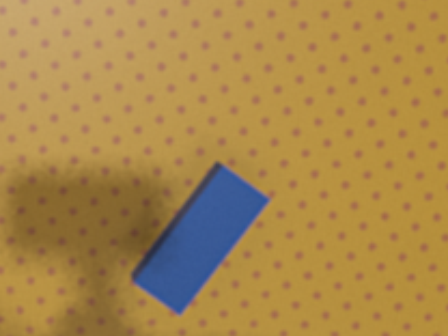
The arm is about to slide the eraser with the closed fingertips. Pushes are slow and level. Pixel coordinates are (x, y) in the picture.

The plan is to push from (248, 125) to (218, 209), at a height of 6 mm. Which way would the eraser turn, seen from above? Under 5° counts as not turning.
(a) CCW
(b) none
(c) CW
b
